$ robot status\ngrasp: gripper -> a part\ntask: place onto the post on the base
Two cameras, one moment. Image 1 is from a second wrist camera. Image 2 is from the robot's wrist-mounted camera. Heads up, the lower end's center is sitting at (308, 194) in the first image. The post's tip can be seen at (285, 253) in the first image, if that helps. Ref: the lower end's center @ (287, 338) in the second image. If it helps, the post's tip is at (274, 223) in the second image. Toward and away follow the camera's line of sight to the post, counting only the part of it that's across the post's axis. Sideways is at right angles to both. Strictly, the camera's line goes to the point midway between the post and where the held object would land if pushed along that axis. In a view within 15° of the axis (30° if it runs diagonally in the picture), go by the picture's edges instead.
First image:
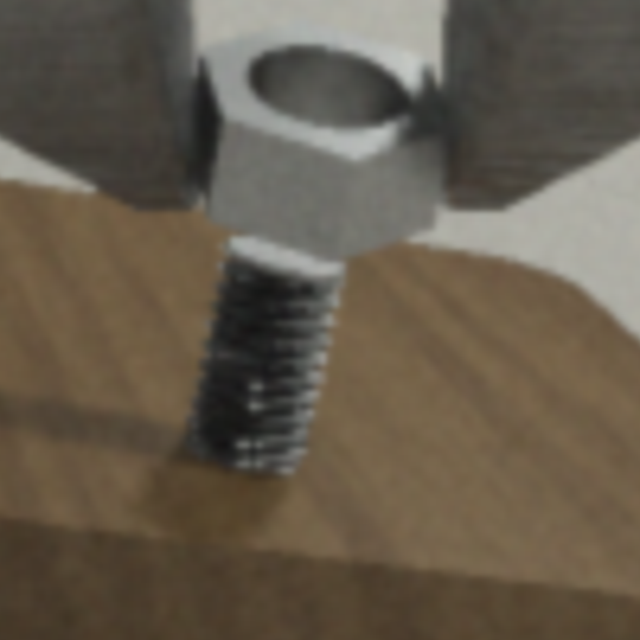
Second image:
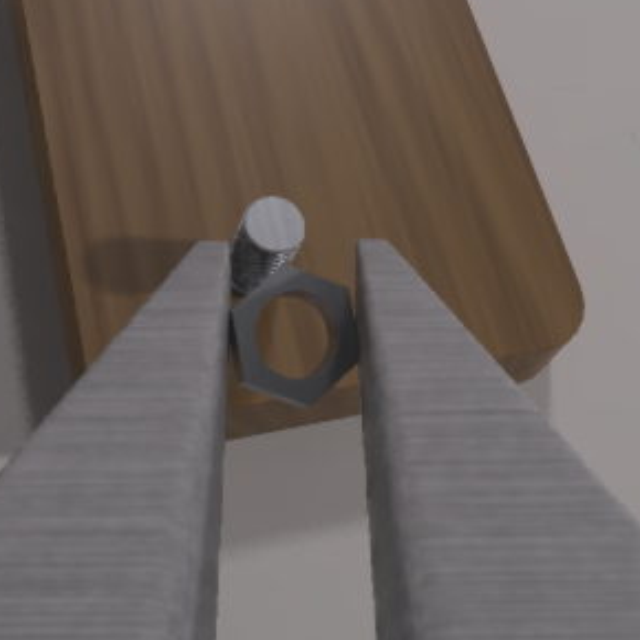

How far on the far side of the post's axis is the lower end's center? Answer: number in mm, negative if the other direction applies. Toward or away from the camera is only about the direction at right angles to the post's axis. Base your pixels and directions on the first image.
-13.4
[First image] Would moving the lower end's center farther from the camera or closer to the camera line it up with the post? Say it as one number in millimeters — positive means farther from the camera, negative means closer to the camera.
13.4
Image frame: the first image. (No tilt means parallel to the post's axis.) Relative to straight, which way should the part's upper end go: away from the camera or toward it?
Its upper end should go away from the camera.
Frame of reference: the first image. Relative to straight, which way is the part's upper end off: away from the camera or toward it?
Its upper end is off toward the camera.
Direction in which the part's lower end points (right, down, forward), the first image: [-0.16, 0.77, 0.62]
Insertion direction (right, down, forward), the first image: [-0.22, 0.92, 0.33]
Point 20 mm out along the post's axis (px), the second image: (324, 110)
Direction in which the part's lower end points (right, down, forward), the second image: [-0.16, 0.33, 0.93]
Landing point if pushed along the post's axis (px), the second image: (273, 364)
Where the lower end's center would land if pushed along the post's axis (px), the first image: (278, 327)
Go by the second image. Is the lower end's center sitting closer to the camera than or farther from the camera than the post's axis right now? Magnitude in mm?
Closer, 12.3 mm
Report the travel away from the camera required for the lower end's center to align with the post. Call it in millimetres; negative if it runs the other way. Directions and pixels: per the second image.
12.3
